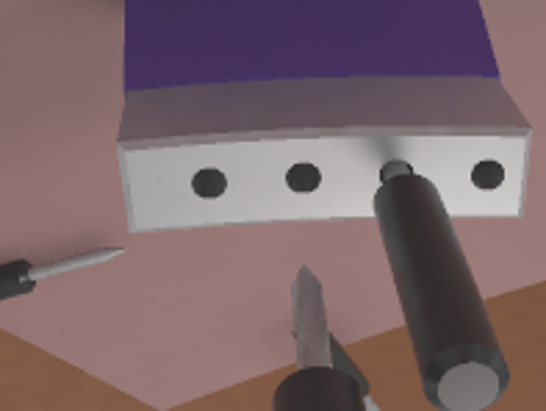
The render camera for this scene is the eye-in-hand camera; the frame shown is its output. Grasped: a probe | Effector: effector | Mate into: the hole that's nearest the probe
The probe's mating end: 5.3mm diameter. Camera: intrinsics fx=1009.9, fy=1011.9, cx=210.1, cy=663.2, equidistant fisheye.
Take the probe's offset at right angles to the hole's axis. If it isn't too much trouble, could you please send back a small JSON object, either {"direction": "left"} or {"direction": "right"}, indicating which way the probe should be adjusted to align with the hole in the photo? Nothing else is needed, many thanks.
{"direction": "right"}

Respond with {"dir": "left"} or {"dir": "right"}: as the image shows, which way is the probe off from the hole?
{"dir": "left"}

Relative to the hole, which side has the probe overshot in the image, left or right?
Left
